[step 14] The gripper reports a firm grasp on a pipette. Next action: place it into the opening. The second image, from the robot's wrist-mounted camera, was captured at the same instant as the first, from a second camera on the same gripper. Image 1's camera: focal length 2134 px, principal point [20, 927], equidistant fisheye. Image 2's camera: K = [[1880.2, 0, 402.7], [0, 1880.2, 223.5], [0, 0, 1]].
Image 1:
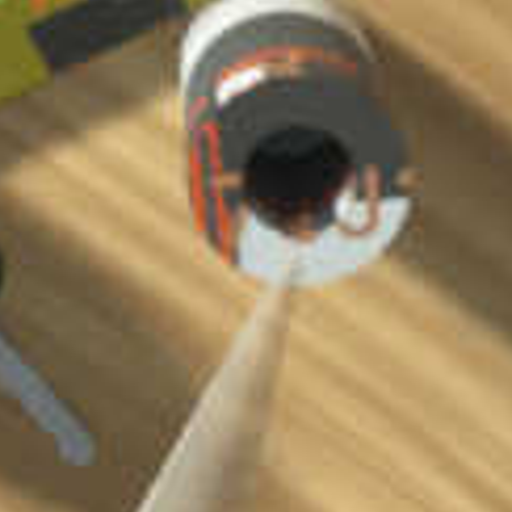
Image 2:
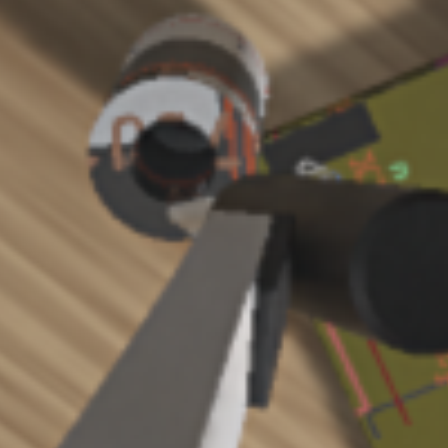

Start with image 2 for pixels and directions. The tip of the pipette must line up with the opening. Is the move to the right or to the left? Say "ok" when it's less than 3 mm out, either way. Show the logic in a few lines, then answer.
Tip at [174, 212], opening at [172, 160]
Gap along the axis ≈ 29.3 mm
Pushed straight in, it lands at [188, 161]
Its miss has a component of 15.2 px to the right
Scale that way ≈ 6.34 px/mm
Offset = 15.2 / 6.34 = 2.4 mm
Answer: ok

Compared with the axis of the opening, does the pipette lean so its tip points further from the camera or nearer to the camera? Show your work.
Tip at [174, 212]
50 mm back along its center line: [255, 231]
If it were straight, that would be at [143, 329]
The difference has a component of 115.6 px nearer to the camera
At about 8.01 px/mm, that's 115.6 / 8.01 = 14.4 mm
Its back end leans asin(14.4 / 50) = 17° that way, so its tip points further from the camera
Answer: Further

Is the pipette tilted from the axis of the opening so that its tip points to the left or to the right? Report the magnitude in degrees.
Left, 11°

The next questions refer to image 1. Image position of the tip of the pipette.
[292, 263]

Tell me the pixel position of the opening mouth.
[299, 181]

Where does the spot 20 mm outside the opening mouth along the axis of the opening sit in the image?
[310, 235]

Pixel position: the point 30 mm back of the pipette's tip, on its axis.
[228, 428]

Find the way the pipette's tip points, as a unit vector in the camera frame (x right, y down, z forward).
[0.30, -0.76, 0.58]

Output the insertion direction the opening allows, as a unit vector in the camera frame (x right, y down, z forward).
[0.06, -0.61, 0.79]

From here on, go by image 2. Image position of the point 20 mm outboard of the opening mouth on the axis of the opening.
[162, 194]

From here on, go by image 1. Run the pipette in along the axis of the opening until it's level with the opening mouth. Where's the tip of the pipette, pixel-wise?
[278, 181]

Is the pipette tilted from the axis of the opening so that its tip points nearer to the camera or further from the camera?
Nearer

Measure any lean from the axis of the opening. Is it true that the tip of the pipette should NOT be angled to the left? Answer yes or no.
no

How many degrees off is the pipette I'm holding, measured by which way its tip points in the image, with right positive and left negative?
17°
